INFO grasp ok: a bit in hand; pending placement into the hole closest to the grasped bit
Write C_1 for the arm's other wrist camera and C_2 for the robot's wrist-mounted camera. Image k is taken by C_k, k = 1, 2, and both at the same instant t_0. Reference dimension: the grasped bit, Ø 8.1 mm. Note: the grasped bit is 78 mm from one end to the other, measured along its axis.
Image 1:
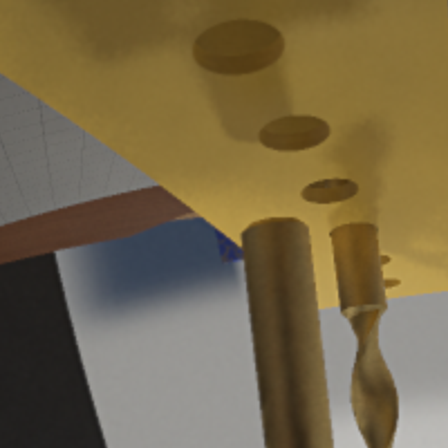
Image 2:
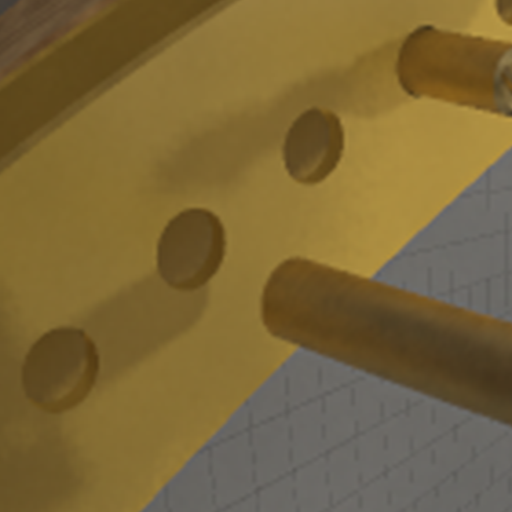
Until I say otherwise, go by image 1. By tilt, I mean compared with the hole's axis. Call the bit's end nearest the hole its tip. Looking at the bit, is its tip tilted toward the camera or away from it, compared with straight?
toward
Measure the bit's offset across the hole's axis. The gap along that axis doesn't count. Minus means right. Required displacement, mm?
-3.6 mm
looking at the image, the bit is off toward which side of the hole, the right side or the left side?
the left side
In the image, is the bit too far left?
Yes
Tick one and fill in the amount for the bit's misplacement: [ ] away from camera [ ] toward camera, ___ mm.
Away from camera, 3.5 mm
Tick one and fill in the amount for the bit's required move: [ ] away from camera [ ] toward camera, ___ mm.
Toward camera, 3.5 mm
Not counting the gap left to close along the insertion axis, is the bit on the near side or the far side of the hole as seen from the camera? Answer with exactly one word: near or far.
far
